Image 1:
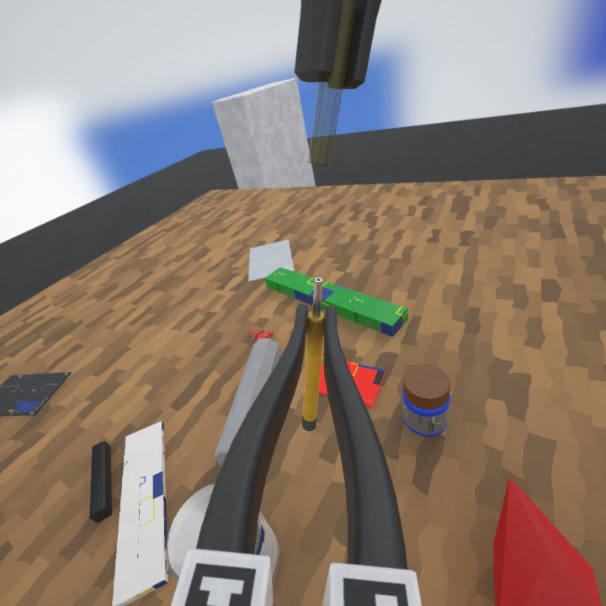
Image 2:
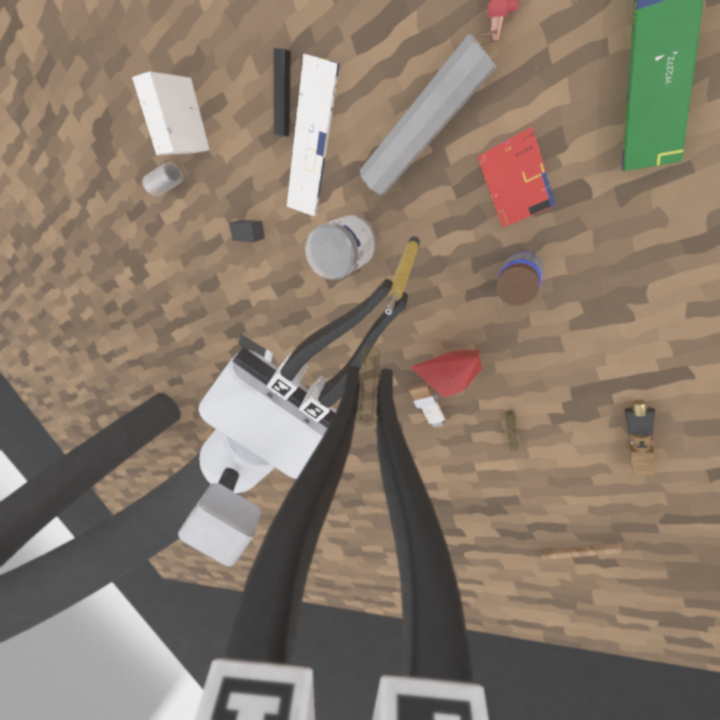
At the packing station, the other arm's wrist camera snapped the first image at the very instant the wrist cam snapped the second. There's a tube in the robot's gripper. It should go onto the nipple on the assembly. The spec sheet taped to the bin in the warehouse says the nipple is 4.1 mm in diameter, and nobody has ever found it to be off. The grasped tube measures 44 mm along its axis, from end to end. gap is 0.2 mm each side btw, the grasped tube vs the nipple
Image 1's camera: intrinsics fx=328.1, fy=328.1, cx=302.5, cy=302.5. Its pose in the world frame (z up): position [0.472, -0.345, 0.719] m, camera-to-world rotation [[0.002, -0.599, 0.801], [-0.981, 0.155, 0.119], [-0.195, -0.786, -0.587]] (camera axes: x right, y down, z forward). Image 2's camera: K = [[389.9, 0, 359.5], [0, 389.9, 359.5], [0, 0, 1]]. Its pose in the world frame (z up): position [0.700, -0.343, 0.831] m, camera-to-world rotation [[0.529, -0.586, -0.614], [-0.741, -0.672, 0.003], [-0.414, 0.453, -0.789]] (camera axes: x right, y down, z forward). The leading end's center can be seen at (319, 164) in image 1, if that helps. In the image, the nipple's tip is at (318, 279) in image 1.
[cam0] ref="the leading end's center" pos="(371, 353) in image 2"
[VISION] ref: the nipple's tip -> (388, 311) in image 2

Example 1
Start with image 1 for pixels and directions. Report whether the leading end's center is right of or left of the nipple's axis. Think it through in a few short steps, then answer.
Leading end at (319, 164), nipple at (318, 279)
Gap along the axis ≈ 46.3 mm
Pushed straight on, it lands at (313, 274)
Its miss has a component of 5.8 px left
Scale that way ≈ 2.29 px/mm
Offset = 5.8 / 2.29 = 2.5 mm
Final answer: Left
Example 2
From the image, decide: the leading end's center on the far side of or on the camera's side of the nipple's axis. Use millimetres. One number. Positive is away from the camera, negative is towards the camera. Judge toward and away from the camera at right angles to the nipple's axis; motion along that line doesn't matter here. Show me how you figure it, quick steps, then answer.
Image 1: leading end at (319, 164), nipple at (318, 279)
Image 2: leading end at (371, 353), nipple at (388, 311)
Let g be the gap along the axis, d the offset away from image 1's camera, and s the offset to the right in image 1
s ≈ -2.5 mm
In image 1 it looks 41.2 mm out along the axis: 0.84 g + 0.54 d + 0.01 s = 41.2
In image 2 it looks 20.1 mm out along the axis: 0.52 g - 0.79 d + 0.31 s = 20.1
Solving: g = 46.4 mm, d = 4.1 mm
Final answer: +4.1
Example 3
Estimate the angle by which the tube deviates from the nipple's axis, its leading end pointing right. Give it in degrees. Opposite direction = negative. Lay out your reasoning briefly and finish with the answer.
Leading end at (319, 164)
20 mm back along its center line: (328, 99)
If it were straight, that would be at (322, 98)
The difference has a component of 6.1 px right
At about 3.07 px/mm, that's 6.1 / 3.07 = 2.0 mm
Its back end leans asin(2.0 / 20) = 6° that way, so its leading end points left
Final answer: -6
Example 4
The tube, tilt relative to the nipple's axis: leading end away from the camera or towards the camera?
Towards
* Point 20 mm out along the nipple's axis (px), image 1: (321, 237)
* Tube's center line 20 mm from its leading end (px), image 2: (369, 378)
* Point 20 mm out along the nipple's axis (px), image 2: (381, 331)
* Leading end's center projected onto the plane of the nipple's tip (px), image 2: (389, 304)
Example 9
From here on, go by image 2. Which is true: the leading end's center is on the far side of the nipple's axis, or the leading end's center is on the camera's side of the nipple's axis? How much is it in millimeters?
4.8 mm to the camera's side
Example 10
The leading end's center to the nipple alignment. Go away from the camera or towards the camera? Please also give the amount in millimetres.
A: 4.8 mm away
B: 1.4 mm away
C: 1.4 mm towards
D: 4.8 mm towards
A
